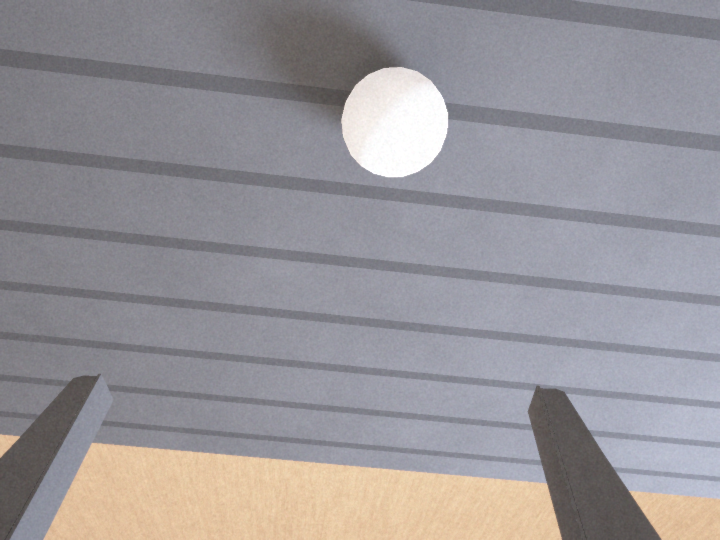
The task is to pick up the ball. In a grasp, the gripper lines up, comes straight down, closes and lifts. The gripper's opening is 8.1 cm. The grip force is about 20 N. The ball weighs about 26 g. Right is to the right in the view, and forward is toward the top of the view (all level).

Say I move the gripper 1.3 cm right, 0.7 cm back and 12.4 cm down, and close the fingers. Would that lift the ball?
No

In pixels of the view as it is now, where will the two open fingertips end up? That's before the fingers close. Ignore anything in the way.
[279, 143] and [486, 146]
